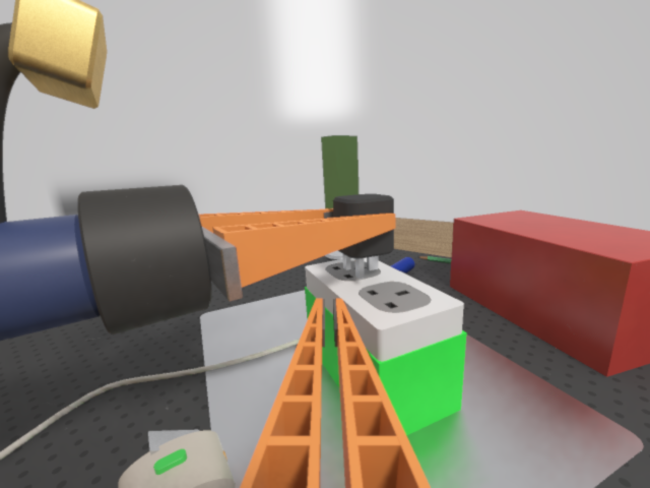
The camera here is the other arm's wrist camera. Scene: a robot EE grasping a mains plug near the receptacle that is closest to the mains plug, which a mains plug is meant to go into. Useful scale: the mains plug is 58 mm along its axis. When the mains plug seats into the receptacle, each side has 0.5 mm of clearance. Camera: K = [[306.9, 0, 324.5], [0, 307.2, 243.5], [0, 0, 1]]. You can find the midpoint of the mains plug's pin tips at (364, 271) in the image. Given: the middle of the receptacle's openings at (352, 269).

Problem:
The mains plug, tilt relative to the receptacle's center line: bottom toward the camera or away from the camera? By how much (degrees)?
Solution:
toward, 1 deg
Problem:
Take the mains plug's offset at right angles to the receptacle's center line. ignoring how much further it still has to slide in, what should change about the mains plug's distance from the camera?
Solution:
make it farther
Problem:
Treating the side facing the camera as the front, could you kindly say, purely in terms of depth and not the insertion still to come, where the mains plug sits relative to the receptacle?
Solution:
In front of it
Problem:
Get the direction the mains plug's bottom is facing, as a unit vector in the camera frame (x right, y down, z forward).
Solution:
[0.05, 0.97, 0.24]
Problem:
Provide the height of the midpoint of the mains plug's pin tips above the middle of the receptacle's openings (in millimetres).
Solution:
5.0 mm
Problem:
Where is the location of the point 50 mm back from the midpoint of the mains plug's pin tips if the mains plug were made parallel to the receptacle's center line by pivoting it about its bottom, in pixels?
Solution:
(362, 207)
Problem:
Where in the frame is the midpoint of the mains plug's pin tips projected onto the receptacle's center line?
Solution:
(352, 264)
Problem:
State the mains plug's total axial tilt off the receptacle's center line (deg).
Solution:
1 deg
